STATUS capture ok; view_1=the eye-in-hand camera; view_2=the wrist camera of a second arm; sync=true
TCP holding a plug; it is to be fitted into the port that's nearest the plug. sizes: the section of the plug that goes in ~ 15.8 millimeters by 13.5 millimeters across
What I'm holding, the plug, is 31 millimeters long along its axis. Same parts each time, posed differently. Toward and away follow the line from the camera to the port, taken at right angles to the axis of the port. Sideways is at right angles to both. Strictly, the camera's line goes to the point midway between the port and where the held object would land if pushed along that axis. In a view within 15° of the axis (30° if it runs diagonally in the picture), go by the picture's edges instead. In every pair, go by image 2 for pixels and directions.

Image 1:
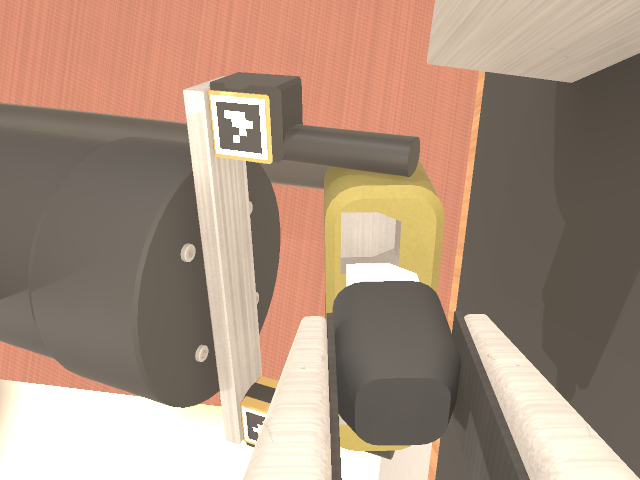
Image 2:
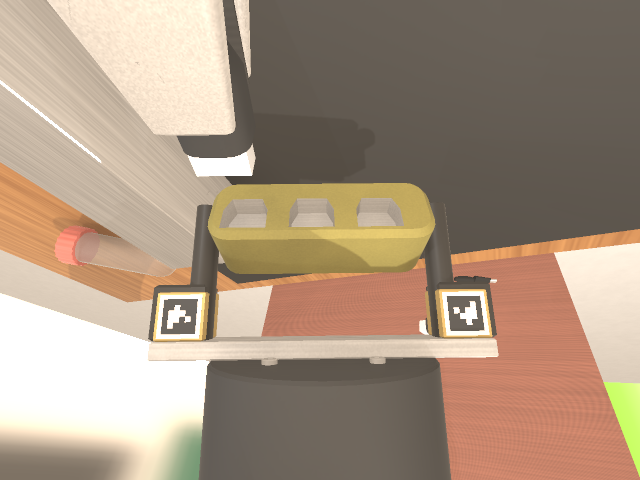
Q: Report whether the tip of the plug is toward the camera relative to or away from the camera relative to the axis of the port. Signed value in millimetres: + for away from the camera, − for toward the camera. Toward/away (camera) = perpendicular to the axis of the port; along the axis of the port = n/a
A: 0.0

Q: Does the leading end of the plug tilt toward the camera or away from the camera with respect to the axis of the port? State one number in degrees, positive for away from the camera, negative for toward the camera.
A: 0
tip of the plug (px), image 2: (228, 161)
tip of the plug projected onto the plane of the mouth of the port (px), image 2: (244, 212)

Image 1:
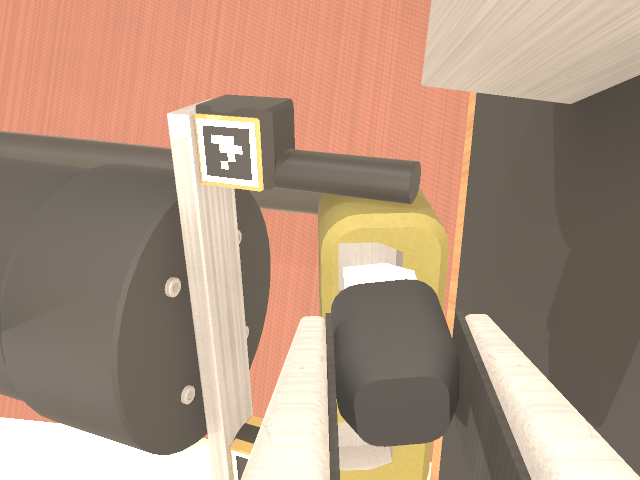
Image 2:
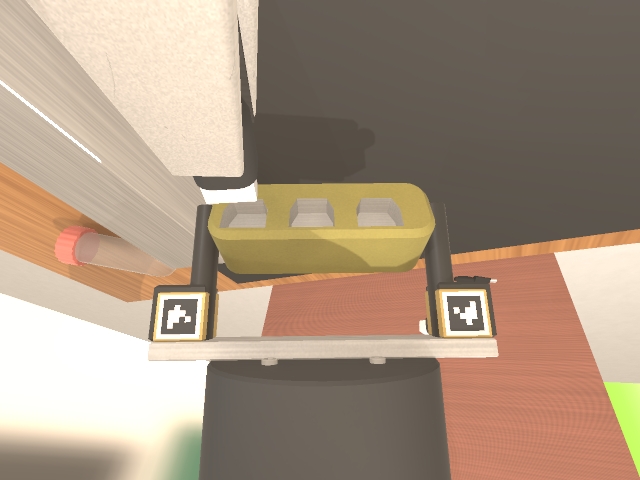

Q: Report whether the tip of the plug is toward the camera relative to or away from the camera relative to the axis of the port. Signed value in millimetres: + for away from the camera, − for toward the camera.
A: 1.2

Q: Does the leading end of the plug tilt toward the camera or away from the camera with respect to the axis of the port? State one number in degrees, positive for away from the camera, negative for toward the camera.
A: 2
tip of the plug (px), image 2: (233, 188)
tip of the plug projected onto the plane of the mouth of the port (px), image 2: (241, 211)

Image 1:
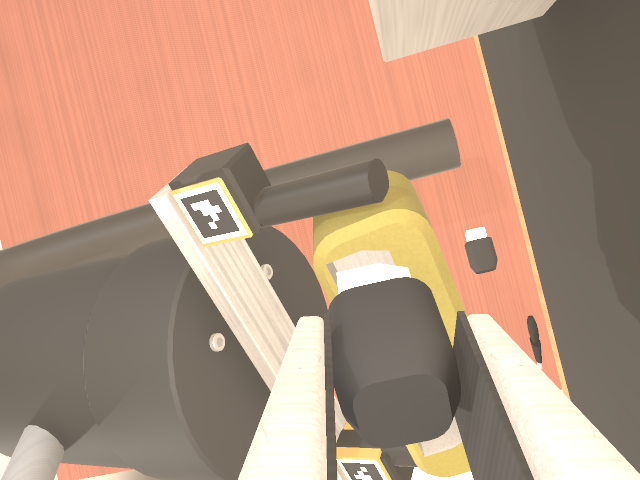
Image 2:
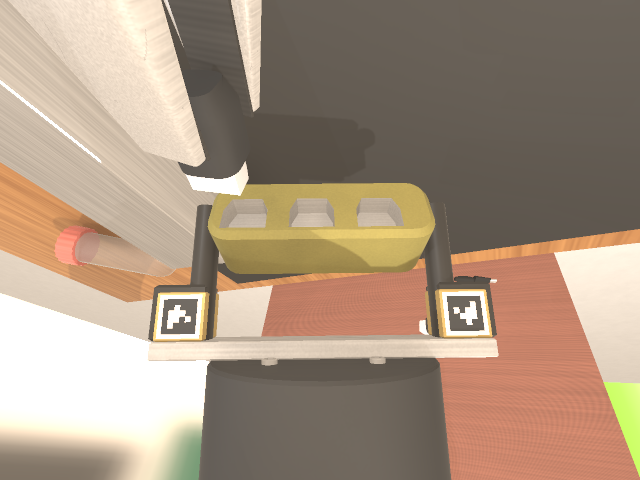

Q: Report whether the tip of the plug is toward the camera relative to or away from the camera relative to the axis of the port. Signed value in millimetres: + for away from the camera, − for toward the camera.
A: 3.8

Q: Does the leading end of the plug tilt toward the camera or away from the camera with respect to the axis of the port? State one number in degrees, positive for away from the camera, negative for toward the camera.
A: 0
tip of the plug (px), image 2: (224, 179)
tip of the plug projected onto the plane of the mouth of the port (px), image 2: (234, 208)
